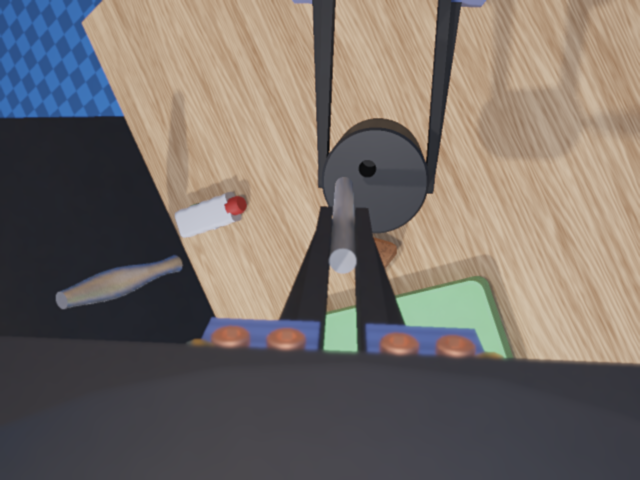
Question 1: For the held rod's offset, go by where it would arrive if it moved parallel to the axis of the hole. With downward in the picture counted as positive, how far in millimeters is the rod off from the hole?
+3.8 mm
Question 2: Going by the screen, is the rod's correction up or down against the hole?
The correction is up on the screen.
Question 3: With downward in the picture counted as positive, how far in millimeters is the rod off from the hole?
+3.8 mm
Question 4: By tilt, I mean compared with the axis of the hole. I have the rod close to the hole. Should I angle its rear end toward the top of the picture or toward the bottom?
Top
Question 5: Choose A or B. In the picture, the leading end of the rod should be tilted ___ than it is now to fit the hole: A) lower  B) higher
A
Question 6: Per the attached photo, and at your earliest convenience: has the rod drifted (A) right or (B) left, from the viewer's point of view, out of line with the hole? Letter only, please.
B
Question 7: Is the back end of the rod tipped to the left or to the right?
right
